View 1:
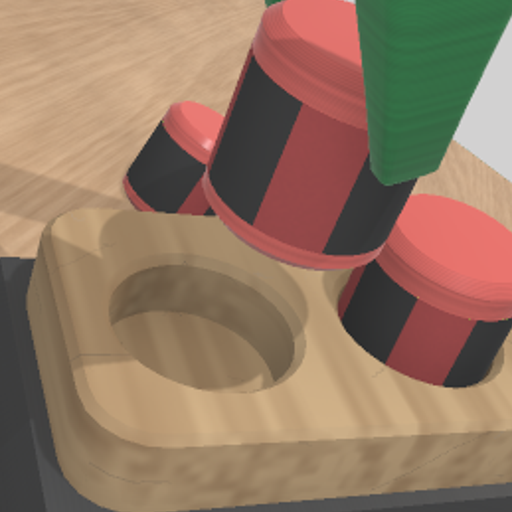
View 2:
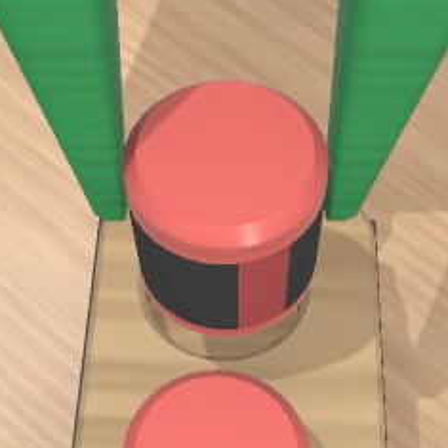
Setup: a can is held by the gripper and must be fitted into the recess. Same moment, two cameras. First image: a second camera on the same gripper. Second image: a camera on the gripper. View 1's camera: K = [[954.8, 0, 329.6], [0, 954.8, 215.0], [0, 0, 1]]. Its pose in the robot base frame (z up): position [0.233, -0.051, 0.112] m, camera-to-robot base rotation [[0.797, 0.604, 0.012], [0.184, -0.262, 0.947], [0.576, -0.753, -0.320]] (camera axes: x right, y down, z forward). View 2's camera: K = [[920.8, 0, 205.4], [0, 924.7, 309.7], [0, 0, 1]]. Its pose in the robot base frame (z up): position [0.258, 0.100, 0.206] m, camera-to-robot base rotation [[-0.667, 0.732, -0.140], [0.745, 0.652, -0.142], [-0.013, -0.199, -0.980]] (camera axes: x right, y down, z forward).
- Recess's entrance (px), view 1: [206, 317]
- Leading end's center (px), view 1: [290, 217]
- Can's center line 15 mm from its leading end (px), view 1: [328, 130]
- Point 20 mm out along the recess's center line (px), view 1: [246, 208]
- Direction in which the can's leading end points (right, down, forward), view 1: [-0.36, 0.79, 0.50]
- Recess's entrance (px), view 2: [223, 282]
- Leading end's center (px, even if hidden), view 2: [227, 264]
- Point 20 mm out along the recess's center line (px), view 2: [226, 219]
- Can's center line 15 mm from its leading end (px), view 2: [226, 210]
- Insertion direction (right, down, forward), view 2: [0.00, 0.47, 0.88]
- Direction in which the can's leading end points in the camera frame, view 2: [0.03, 0.46, 0.89]
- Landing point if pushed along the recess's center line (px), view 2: [225, 319]
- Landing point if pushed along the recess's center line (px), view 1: [251, 316]

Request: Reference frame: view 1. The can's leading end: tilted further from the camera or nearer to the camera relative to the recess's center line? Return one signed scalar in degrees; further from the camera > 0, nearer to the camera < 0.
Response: 1

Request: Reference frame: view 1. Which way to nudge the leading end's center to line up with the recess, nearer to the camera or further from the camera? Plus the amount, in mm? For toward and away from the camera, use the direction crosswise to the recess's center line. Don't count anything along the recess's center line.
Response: 4.2 mm nearer

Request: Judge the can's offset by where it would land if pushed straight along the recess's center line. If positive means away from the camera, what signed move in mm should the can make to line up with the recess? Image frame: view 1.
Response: -4.2 mm

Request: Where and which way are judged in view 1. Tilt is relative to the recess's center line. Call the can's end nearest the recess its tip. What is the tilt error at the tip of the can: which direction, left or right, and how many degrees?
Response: Left, 2°

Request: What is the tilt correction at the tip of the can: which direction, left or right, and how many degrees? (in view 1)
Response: Right, 2°

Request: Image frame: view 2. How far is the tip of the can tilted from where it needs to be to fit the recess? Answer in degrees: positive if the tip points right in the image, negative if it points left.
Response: +2°

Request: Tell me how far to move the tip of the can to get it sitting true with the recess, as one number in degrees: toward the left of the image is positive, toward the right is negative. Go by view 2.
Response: 2°

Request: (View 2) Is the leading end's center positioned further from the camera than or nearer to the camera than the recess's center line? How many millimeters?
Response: 7.5 mm nearer

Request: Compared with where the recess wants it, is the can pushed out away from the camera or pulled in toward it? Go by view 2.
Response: Pulled in
